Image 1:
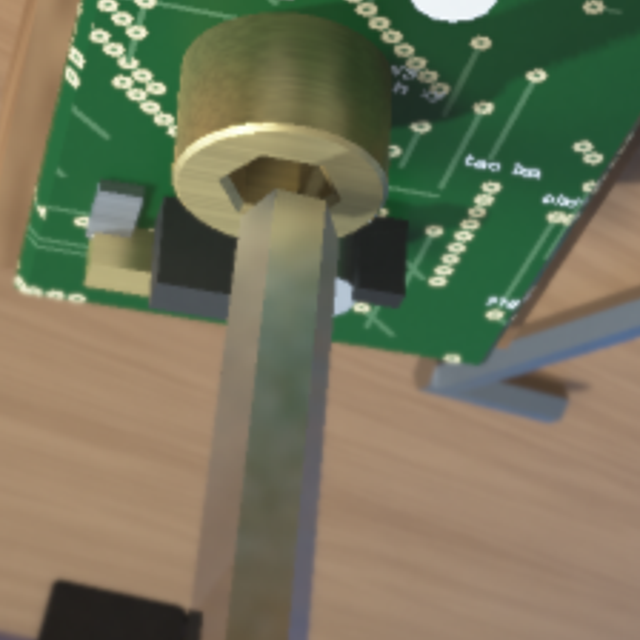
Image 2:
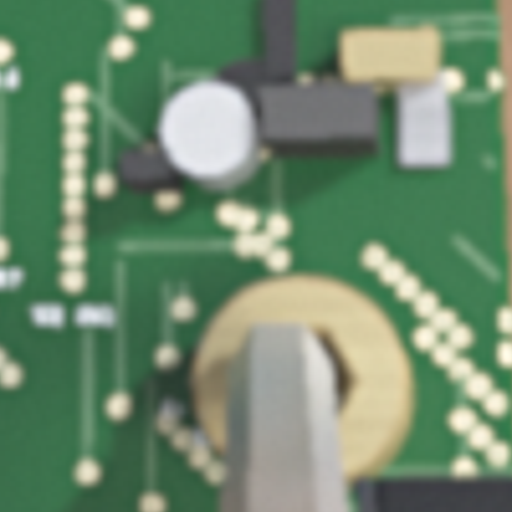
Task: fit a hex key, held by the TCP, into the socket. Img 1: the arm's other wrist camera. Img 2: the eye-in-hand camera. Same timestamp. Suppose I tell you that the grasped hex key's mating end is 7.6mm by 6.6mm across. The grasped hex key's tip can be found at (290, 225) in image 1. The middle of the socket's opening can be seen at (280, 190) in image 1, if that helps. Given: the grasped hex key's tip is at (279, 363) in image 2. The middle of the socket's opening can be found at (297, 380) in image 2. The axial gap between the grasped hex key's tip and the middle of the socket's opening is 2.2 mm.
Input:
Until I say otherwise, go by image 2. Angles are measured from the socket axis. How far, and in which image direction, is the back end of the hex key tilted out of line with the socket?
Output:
5° to the right
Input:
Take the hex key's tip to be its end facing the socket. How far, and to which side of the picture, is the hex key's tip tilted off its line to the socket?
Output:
5° to the left
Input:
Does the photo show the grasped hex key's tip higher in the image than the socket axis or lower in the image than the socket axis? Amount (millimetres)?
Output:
higher, 1 mm
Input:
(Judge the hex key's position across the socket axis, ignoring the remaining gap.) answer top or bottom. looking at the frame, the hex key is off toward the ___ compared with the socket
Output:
top
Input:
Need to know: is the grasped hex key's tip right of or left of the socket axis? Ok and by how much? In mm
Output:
left, 1 mm
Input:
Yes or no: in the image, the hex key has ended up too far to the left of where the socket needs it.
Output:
Yes
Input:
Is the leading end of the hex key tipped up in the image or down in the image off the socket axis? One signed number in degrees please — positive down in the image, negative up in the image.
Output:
-21
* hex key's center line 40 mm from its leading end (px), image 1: (251, 601)
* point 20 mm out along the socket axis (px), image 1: (266, 427)
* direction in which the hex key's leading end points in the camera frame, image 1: [0.03, -0.70, 0.71]
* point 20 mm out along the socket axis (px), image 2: (269, 349)
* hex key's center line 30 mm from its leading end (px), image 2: (282, 488)
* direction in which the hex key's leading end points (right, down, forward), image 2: [0.08, -0.10, 0.99]
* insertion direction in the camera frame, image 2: [0.19, 0.27, 0.94]
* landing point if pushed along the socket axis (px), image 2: (282, 367)
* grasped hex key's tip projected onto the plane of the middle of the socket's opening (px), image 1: (292, 200)
